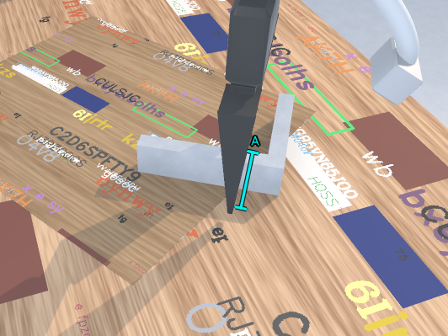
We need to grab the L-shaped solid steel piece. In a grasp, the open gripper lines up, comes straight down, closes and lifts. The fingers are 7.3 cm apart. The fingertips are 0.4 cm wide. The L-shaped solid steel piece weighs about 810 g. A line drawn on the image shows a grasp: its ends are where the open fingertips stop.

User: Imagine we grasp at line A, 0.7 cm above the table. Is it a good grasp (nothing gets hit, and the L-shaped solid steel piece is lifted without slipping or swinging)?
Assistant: Yes
